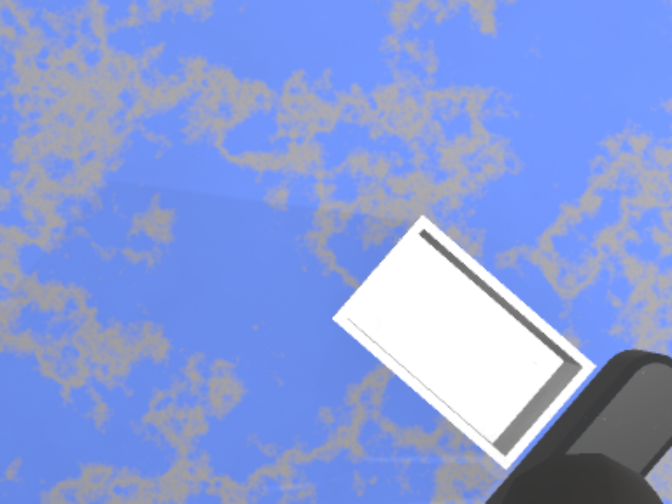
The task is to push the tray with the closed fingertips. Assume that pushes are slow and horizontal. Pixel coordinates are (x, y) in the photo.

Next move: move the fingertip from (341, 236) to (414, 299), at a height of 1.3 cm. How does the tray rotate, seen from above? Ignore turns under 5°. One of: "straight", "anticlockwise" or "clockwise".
straight
